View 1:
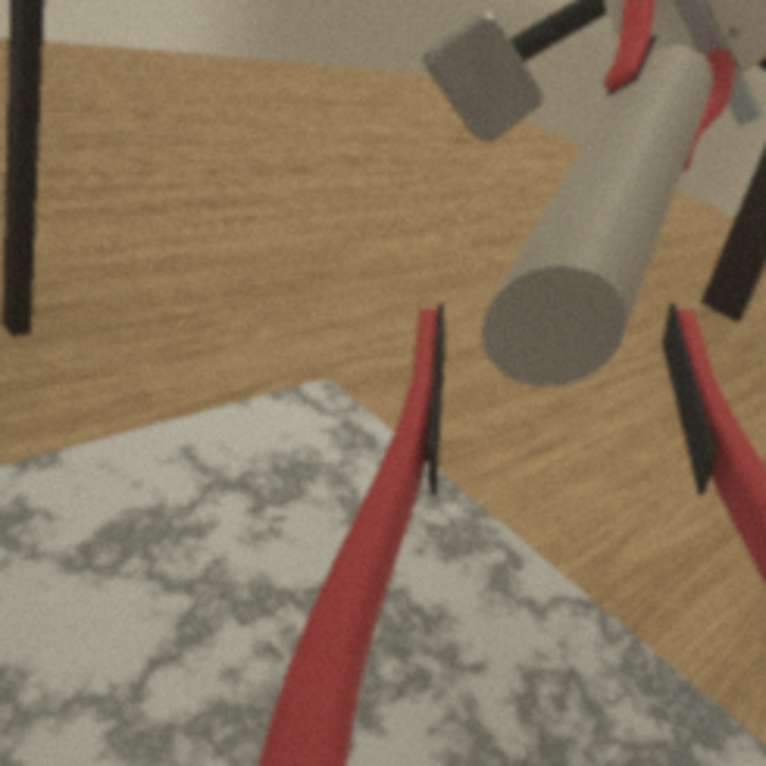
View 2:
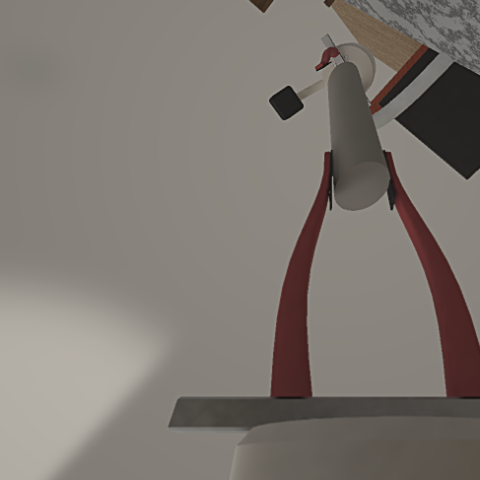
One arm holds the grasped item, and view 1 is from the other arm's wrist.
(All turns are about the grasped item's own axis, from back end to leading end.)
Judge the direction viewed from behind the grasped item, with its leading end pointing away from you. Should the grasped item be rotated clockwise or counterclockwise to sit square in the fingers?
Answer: Counterclockwise

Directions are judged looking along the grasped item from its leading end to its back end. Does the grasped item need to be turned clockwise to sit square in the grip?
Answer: Yes

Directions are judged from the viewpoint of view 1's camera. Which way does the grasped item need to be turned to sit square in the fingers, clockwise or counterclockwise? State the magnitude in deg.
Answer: Clockwise, 19.6°

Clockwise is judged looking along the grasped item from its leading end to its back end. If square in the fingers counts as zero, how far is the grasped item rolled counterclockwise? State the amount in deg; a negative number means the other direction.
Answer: 19.6
